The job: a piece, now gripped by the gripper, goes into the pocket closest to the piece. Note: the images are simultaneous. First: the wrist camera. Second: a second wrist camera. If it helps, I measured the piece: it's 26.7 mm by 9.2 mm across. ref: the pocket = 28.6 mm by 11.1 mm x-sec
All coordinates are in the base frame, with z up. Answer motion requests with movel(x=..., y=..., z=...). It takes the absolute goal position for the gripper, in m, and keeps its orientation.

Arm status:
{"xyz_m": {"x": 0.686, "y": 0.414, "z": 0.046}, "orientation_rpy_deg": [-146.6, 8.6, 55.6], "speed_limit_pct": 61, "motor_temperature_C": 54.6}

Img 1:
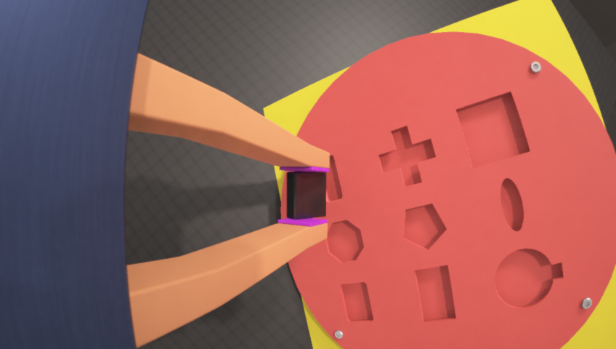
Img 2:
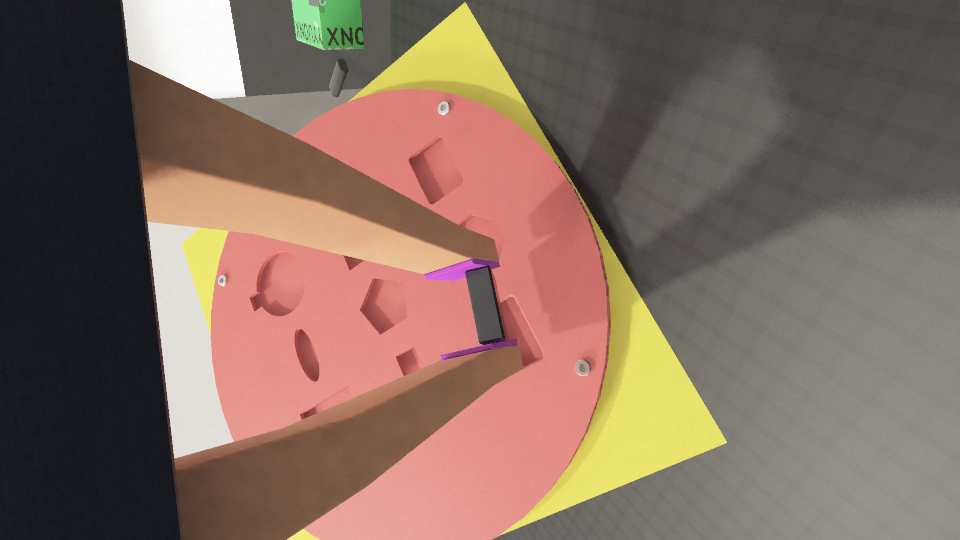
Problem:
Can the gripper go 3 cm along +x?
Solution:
movel(x=0.716, y=0.414, z=0.046)
